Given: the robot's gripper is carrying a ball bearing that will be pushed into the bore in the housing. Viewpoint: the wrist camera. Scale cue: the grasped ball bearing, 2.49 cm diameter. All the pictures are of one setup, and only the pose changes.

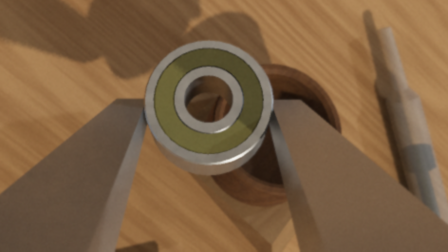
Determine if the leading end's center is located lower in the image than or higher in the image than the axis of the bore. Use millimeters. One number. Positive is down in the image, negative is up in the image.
0
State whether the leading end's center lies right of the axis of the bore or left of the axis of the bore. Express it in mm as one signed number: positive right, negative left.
-17
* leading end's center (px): [208, 114]
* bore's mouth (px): [278, 125]
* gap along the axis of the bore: 6 mm

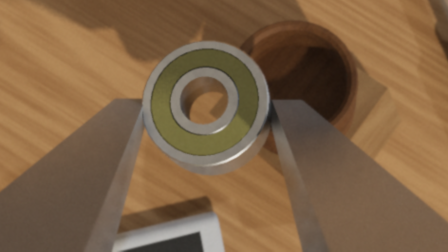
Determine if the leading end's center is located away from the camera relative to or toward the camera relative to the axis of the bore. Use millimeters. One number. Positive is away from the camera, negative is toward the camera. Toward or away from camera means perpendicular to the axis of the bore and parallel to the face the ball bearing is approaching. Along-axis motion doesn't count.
-5
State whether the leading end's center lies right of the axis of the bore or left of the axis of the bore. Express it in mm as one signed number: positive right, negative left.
-19
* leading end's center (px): [212, 113]
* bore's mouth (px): [291, 77]
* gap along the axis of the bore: 12 mm

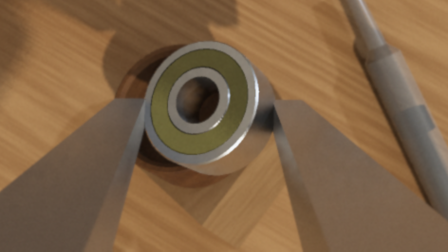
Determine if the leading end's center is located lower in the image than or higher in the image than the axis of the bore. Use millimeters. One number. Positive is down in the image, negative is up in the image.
4
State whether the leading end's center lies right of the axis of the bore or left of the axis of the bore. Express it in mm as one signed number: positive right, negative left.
11
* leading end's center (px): [219, 113]
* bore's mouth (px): [173, 105]
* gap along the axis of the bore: 3 mm

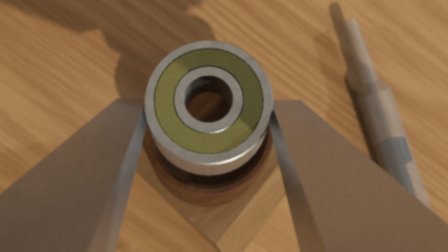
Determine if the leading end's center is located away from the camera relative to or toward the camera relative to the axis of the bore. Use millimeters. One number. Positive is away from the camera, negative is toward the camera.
0
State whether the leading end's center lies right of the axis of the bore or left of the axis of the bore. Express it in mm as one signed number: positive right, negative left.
0
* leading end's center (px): [208, 114]
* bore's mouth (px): [208, 126]
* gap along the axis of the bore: 10 mm

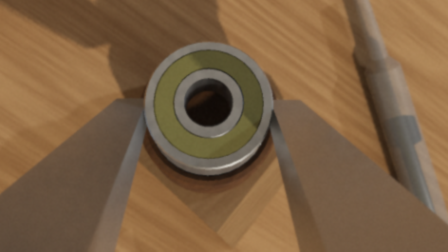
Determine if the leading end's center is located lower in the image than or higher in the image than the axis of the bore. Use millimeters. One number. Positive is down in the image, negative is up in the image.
0
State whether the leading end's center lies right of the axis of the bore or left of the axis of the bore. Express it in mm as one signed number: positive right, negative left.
0
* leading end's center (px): [208, 113]
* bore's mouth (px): [208, 113]
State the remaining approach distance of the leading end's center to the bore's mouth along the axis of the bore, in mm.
Hard to tell when looking along the axis: probably 0 to 6 mm. A look from the side would settle it.

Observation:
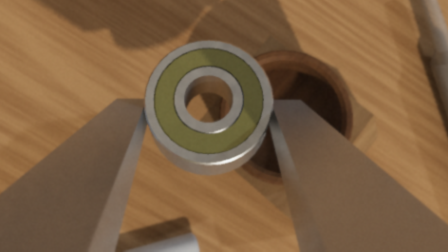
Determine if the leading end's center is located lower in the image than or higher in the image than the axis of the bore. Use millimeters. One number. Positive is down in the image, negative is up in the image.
1
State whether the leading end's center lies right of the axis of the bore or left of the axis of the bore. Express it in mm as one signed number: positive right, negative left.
-16
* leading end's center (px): [208, 114]
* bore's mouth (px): [285, 114]
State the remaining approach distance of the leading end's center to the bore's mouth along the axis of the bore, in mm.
Hard to tell when looking along the axis: probably 1 to 14 mm. A look from the side would settle it.

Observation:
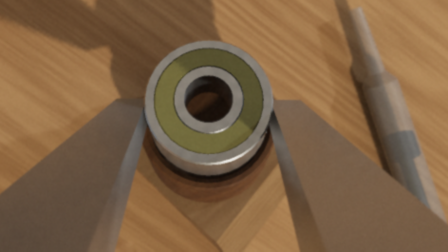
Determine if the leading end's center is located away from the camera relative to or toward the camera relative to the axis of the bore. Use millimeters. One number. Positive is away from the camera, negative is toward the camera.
0
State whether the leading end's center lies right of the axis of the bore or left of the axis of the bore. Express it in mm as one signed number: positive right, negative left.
0
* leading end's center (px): [208, 114]
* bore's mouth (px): [208, 117]
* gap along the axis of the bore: 3 mm

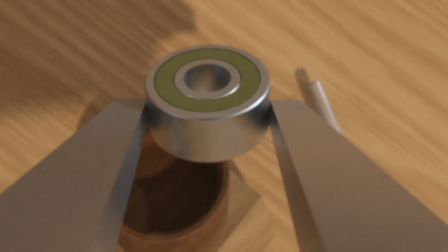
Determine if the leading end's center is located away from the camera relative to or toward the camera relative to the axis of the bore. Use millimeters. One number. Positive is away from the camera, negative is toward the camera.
4
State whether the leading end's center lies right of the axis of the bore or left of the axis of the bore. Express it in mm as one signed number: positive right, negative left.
11
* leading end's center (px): [209, 118]
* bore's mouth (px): [162, 173]
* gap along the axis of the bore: 15 mm
